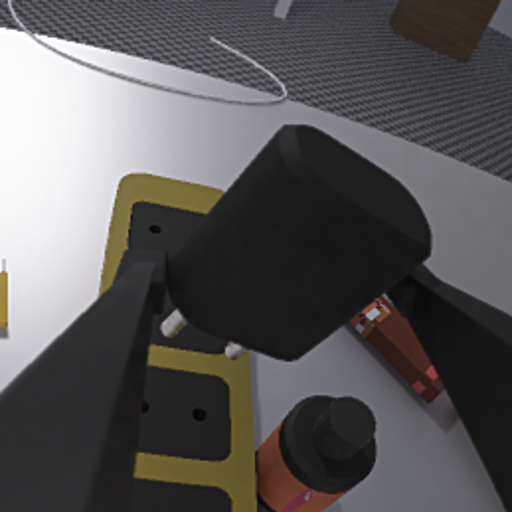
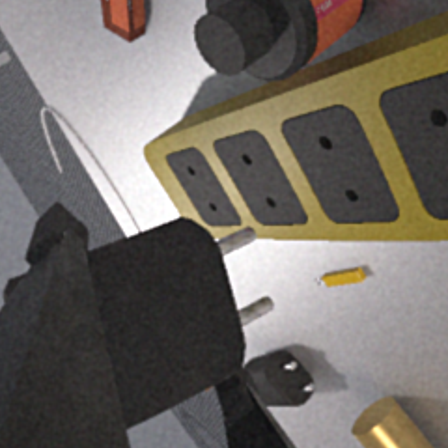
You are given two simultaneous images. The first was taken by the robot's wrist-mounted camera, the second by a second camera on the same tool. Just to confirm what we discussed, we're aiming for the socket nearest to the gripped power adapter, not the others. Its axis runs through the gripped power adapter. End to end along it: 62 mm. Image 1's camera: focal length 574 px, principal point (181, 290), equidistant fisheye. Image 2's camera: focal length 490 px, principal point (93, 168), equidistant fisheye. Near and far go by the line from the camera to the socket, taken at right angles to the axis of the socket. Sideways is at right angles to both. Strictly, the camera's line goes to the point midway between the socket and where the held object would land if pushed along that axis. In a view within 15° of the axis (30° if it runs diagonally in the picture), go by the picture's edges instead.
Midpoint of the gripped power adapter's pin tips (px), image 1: (200, 342)
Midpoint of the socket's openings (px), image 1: (170, 410)
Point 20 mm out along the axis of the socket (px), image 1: (186, 379)
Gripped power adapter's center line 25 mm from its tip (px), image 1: (258, 288)
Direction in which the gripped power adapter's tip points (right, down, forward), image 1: [-0.51, 0.55, 0.66]
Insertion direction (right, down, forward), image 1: [-0.24, 0.63, 0.74]
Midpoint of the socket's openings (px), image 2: (339, 169)
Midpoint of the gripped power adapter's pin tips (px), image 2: (261, 268)
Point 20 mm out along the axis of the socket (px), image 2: (302, 208)
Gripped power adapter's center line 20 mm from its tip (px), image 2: (198, 300)
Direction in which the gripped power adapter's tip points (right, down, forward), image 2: [0.90, -0.28, 0.34]
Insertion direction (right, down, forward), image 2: [0.78, -0.54, 0.33]
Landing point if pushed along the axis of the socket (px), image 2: (350, 175)
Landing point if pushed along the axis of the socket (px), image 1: (163, 419)
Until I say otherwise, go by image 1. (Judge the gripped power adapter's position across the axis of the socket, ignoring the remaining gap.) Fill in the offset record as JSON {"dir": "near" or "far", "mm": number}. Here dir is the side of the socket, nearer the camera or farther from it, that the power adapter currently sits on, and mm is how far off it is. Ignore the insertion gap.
{"dir": "near", "mm": 4}
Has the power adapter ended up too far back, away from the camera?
No
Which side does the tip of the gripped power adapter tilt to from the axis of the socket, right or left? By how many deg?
16 deg left
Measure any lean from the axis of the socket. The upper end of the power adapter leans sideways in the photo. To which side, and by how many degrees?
Right, 16°
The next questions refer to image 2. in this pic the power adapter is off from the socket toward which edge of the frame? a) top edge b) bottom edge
b
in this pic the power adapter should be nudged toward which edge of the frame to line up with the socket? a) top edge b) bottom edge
a
